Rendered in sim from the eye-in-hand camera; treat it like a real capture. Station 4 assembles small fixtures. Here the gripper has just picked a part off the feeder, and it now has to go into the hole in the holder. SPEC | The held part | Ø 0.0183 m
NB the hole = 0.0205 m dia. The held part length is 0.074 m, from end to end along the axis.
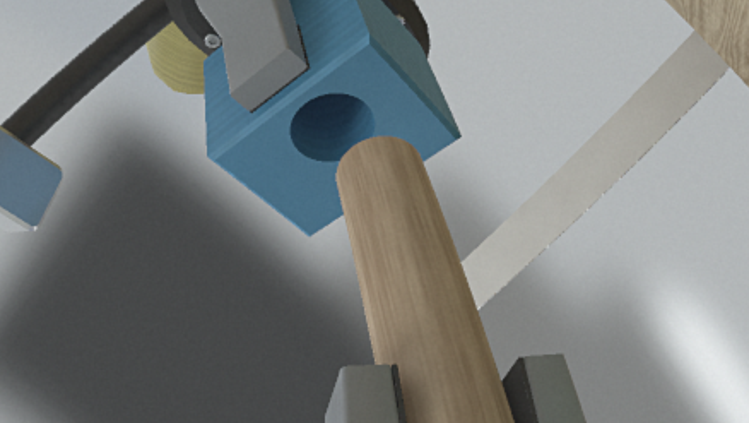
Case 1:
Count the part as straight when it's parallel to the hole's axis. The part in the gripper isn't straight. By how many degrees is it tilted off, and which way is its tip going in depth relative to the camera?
5.2°, tip away from the camera
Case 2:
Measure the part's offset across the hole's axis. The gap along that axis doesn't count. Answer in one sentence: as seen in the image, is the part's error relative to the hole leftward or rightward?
Its error is rightward.
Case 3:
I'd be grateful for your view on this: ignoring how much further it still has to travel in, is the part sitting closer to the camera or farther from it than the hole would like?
closer
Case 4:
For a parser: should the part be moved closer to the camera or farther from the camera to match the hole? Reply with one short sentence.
It should be moved farther from the camera.
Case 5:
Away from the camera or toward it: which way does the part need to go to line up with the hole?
away
